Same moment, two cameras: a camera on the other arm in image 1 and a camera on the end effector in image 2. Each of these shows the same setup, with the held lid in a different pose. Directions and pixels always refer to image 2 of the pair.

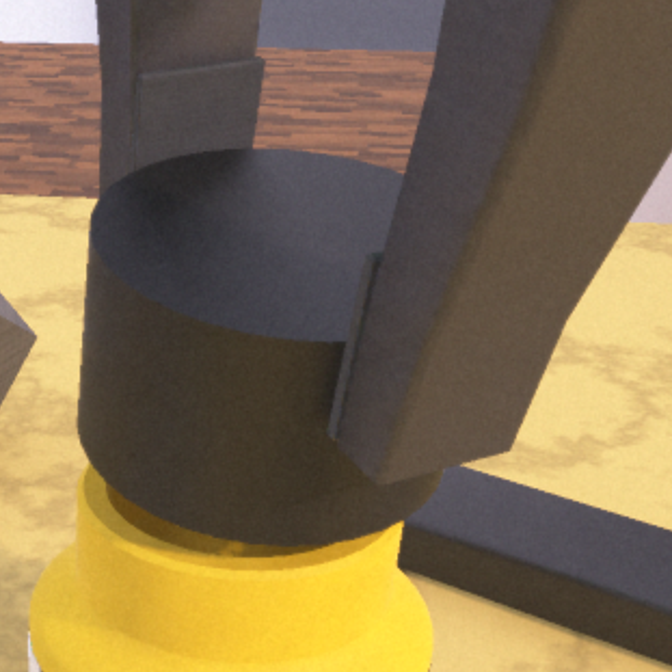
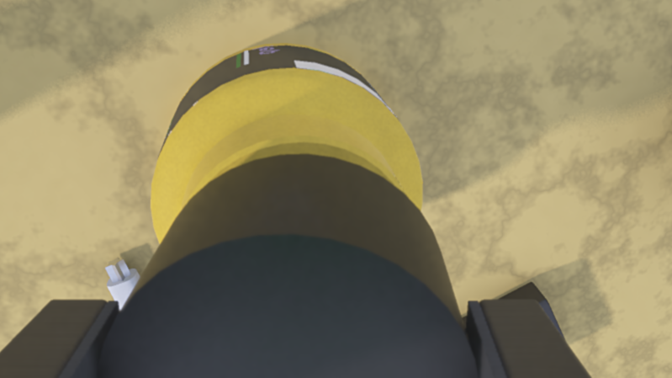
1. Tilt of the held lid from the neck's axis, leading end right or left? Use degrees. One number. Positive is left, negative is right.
-8
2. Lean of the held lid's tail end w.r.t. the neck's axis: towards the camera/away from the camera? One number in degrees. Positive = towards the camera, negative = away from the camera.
+2
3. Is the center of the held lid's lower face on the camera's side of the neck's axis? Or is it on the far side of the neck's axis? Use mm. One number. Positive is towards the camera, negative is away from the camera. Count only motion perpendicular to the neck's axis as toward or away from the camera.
-2.5
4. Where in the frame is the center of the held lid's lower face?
[302, 287]
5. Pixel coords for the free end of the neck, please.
[299, 252]
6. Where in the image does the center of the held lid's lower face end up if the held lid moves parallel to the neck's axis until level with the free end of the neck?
[298, 263]
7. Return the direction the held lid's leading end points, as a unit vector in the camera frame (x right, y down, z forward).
[0.00, -0.32, 0.95]
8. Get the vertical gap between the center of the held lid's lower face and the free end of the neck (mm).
9.1

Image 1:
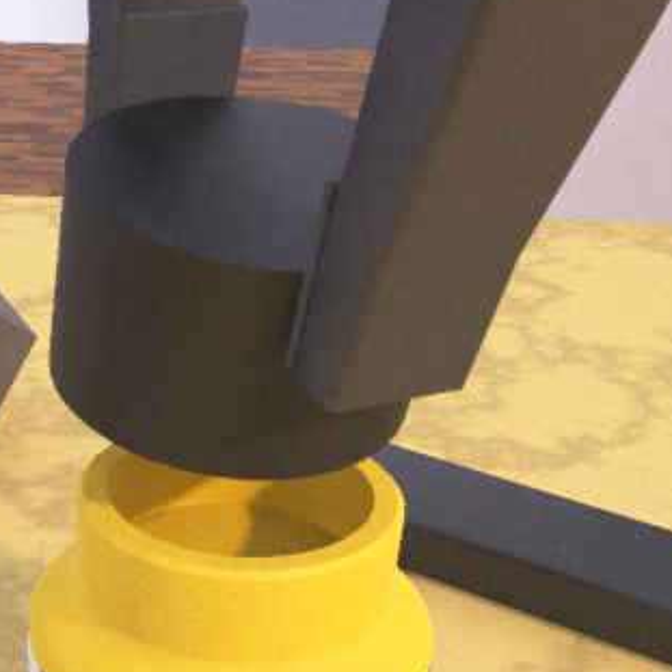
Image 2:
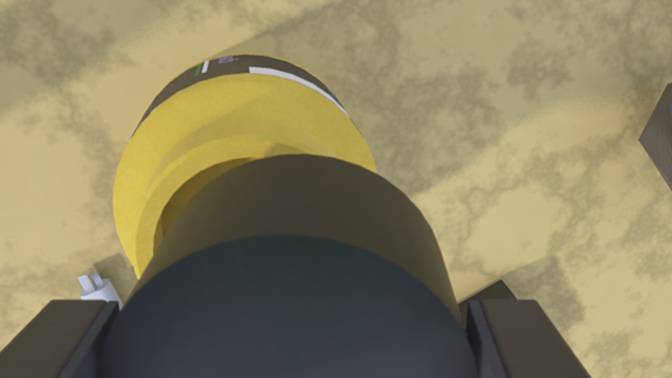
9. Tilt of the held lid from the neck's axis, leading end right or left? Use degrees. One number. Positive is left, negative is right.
-9
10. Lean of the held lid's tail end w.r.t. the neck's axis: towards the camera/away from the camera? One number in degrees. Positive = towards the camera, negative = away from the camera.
0
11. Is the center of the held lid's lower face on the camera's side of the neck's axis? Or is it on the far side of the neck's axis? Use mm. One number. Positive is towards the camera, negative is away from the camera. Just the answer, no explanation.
-2.3
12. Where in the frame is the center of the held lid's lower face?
[302, 287]
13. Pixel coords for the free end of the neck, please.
[253, 248]
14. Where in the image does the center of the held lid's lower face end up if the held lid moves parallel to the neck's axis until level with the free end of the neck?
[295, 252]
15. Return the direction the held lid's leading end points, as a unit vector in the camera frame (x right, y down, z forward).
[0.00, -0.32, 0.95]
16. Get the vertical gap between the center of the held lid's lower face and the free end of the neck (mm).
14.7

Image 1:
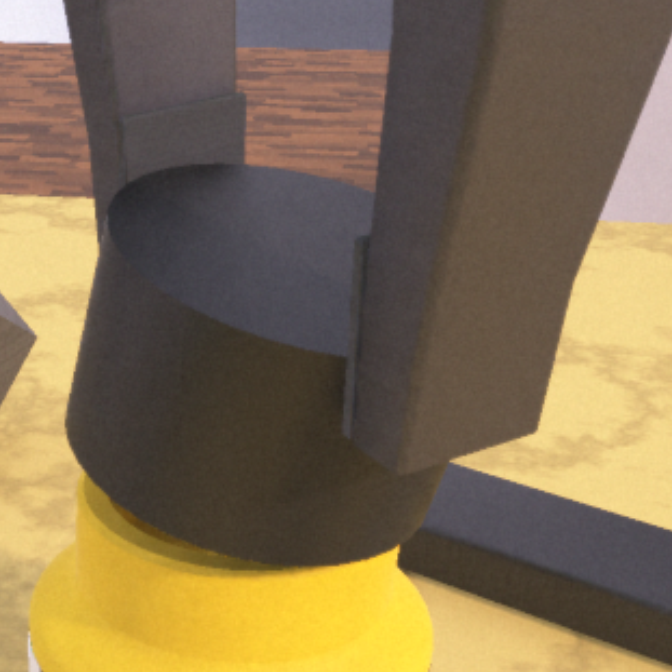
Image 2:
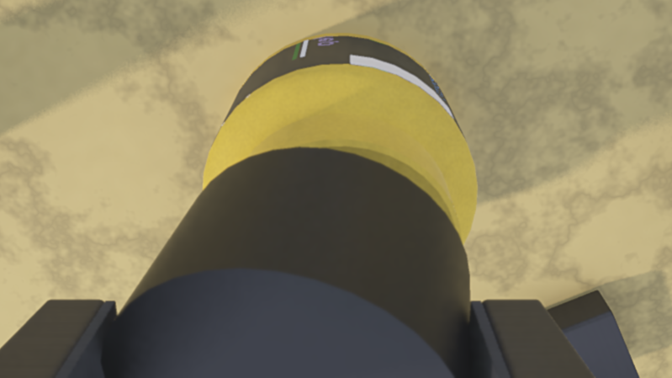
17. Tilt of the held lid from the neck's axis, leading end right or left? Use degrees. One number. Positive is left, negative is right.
-10
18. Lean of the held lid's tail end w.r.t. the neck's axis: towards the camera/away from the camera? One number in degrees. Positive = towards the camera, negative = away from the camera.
-7
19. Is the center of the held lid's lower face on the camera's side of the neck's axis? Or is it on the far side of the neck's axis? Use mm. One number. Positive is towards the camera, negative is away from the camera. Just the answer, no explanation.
+1.1
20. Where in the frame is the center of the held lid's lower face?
[322, 273]
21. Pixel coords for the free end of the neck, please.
[339, 255]
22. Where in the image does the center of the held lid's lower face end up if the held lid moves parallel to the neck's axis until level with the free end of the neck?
[323, 249]
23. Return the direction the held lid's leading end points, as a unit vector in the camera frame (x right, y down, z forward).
[0.17, -0.48, 0.86]
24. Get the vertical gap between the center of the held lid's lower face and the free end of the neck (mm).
8.1

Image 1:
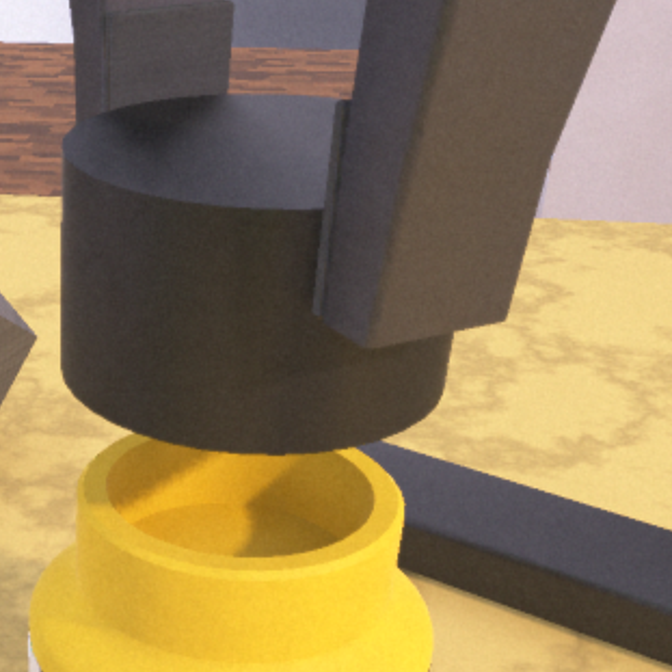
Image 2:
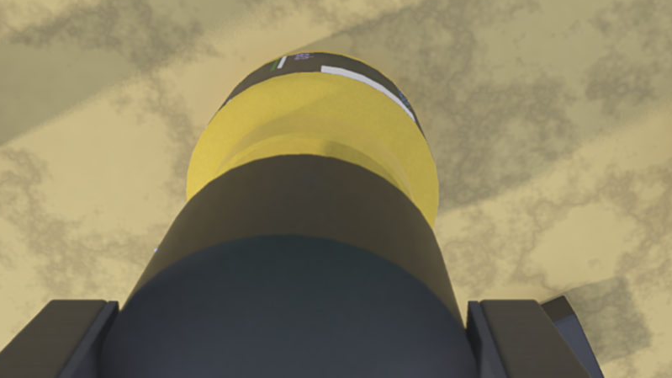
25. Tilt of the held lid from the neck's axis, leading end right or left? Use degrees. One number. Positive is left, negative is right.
0
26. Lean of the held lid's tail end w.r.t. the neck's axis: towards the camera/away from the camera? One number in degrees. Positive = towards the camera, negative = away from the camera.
0
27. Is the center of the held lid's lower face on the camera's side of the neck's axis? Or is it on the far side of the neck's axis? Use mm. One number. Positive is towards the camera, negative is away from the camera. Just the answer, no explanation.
0.0
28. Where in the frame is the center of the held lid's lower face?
[302, 287]
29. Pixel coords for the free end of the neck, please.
[307, 240]
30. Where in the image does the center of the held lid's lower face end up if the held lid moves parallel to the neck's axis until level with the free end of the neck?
[307, 240]
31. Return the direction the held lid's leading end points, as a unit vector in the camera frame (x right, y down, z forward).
[0.00, -0.32, 0.95]
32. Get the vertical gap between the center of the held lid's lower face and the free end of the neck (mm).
19.6

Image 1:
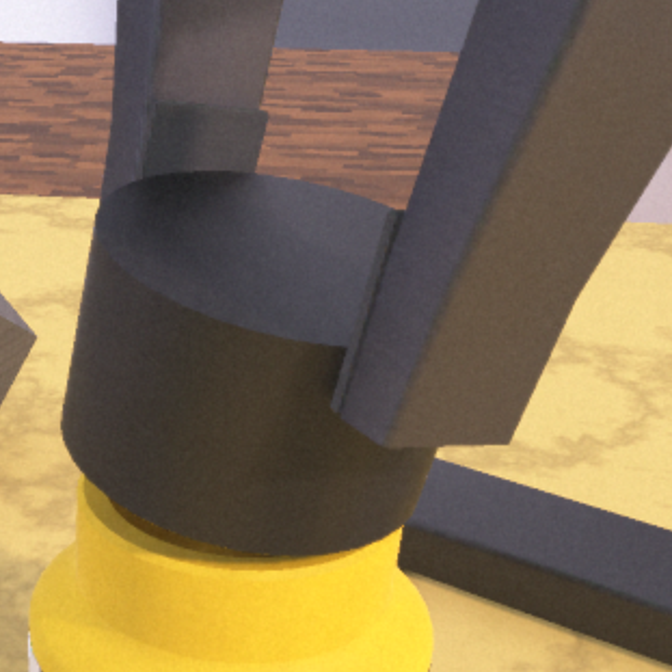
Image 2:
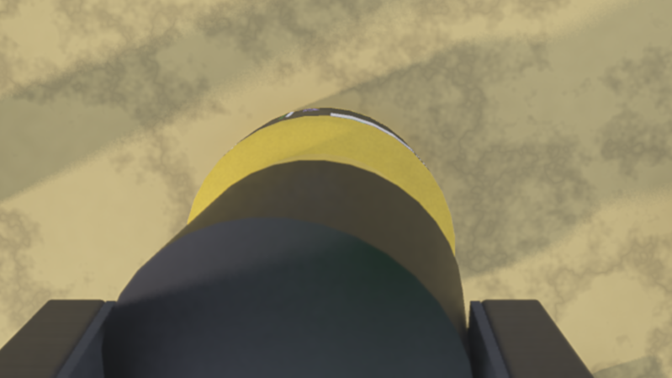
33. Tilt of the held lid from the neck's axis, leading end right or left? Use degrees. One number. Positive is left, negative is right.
-7
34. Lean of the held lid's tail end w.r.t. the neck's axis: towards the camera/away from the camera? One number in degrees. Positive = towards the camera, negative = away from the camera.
-6
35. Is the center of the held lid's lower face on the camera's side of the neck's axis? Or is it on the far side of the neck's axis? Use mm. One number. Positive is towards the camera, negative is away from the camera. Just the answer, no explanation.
+0.1
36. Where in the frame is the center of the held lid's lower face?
[318, 297]
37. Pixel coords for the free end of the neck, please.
[316, 285]
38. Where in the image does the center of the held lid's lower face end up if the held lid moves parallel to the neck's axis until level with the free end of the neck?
[319, 285]
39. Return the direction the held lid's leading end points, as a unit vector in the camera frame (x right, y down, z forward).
[0.13, -0.23, 0.96]
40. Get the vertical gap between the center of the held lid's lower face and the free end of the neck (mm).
6.4
